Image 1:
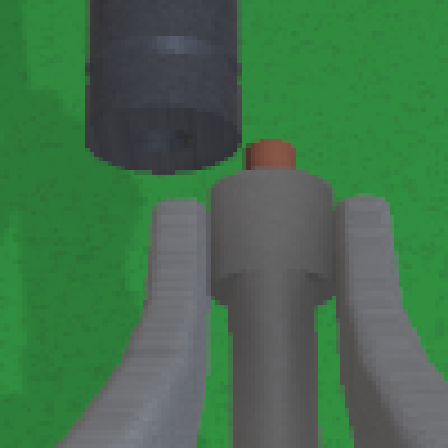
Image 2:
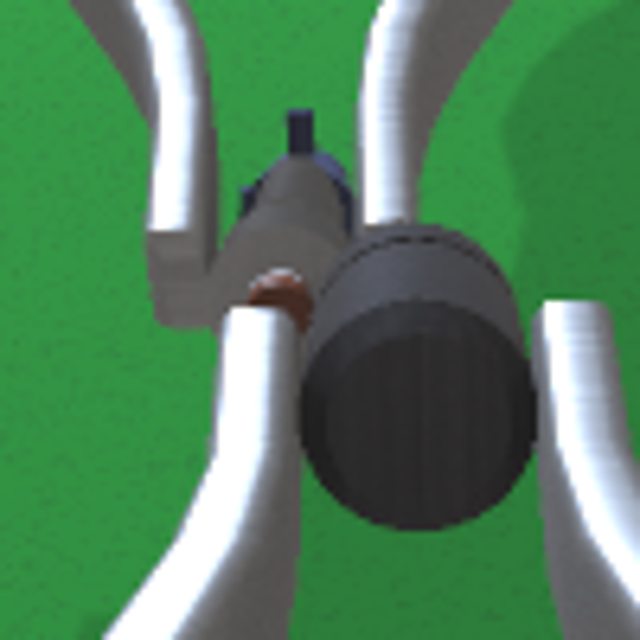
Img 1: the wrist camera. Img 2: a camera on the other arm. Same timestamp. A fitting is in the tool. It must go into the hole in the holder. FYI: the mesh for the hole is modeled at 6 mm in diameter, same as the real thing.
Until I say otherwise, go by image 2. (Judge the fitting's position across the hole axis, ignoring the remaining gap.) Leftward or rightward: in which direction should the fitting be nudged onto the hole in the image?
Rightward
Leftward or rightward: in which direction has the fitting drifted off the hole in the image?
Leftward
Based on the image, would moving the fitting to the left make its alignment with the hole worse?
Yes
